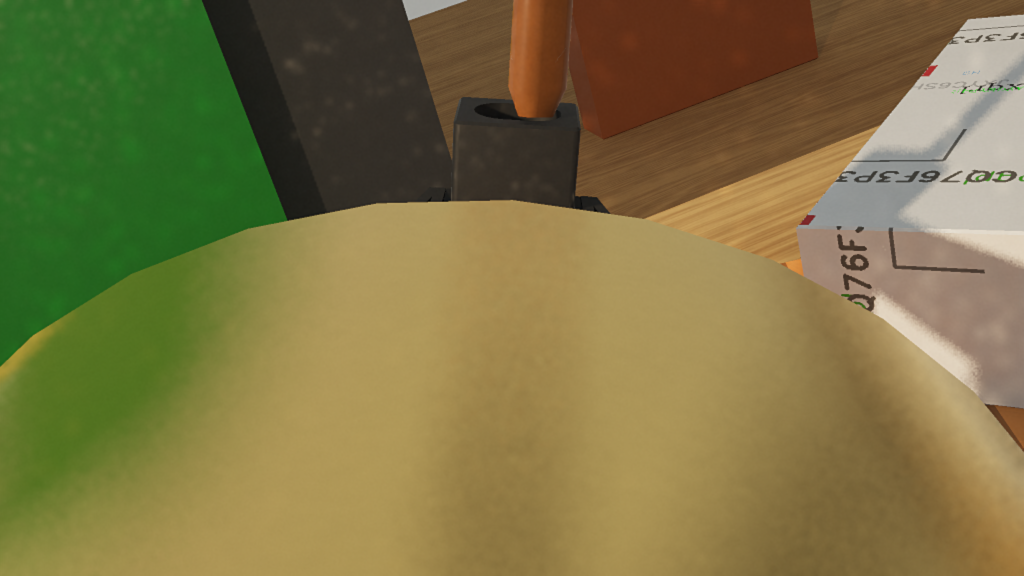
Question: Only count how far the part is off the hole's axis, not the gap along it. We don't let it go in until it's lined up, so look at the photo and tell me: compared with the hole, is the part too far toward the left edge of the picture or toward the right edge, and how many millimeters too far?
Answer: Toward the right edge, 3 mm
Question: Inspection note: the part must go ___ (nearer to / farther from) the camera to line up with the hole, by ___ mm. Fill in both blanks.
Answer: Farther from, 4 mm
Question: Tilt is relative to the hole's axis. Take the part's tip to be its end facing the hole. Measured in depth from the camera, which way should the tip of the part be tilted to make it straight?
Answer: Away from the camera
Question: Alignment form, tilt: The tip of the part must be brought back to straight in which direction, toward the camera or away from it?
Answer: The tip must be brought back 9.7° away from the camera.
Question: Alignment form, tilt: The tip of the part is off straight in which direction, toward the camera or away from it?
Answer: The tip is off straight by 9.7° toward the camera.
